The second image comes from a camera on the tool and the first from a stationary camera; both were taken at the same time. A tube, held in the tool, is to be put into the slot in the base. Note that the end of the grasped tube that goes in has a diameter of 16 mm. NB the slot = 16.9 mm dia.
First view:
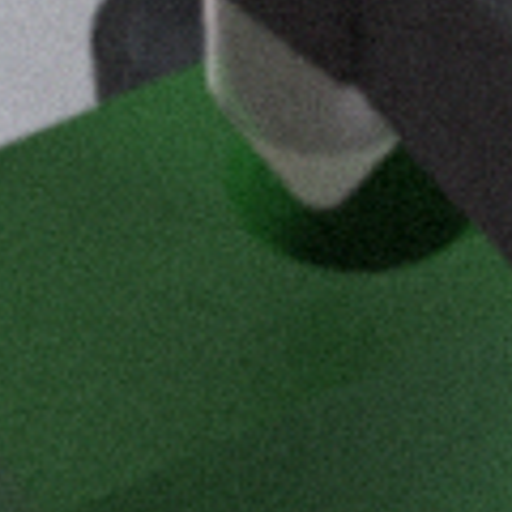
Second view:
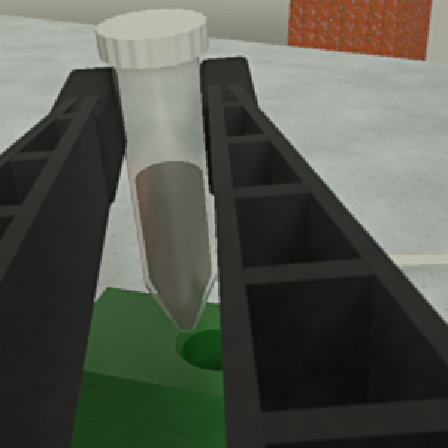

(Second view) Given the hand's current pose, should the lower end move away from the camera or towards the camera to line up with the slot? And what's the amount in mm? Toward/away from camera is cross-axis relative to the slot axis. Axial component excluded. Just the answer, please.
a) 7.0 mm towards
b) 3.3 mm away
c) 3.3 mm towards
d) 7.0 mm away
b
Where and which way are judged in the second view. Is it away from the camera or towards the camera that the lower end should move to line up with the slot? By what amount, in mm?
away, 3.3 mm
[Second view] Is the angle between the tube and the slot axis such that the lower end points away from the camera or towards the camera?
away
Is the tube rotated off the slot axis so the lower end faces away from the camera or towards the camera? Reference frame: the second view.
away
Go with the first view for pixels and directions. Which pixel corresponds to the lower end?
(321, 184)
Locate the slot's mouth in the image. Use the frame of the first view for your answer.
(361, 175)
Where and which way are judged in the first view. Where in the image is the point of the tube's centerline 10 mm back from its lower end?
(322, 101)
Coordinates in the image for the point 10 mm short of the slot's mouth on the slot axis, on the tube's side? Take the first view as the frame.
(358, 77)
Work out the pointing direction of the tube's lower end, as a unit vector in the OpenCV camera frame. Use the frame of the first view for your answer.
[-0.08, 0.58, 0.81]
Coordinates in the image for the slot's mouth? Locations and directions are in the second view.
(218, 343)
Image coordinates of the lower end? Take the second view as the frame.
(186, 326)
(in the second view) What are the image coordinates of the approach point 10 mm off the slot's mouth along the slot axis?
(218, 306)
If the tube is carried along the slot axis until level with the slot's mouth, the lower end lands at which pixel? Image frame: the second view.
(186, 351)
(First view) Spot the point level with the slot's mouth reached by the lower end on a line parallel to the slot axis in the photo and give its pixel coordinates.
(324, 248)
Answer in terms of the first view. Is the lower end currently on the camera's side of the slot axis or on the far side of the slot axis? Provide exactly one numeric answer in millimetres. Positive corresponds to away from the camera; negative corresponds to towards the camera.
-7.4
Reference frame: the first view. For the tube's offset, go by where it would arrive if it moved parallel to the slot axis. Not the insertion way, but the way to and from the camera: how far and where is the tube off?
7.4 mm too close to the camera
